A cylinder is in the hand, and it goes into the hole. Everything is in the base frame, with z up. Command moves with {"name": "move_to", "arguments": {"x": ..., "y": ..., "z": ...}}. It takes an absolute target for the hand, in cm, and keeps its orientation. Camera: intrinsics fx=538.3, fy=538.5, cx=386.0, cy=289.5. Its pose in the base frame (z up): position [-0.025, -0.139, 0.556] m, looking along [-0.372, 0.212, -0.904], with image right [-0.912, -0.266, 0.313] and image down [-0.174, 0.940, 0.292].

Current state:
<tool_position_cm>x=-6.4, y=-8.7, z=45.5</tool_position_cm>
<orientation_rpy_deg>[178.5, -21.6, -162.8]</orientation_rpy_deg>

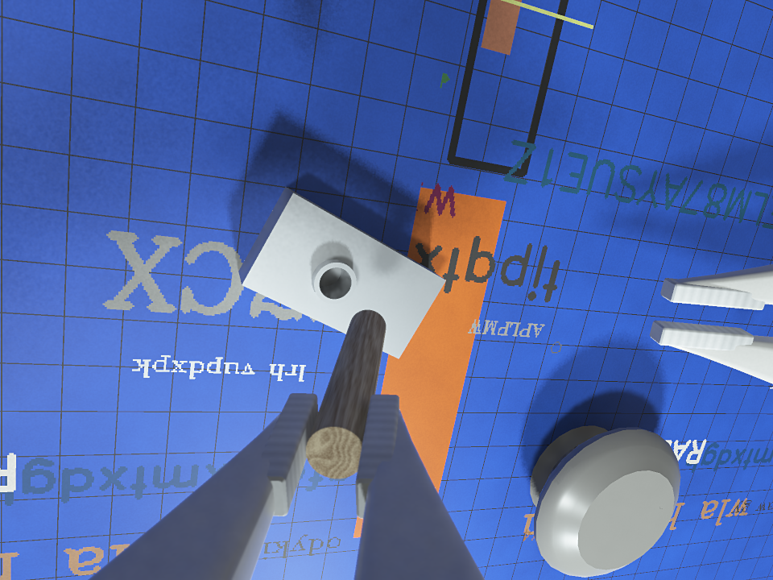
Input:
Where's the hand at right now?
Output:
x=-6.4, y=-8.7, z=45.5
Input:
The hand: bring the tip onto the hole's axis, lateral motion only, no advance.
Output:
{"name": "move_to", "arguments": {"x": -6.2, "y": -9.0, "z": 45.5}}
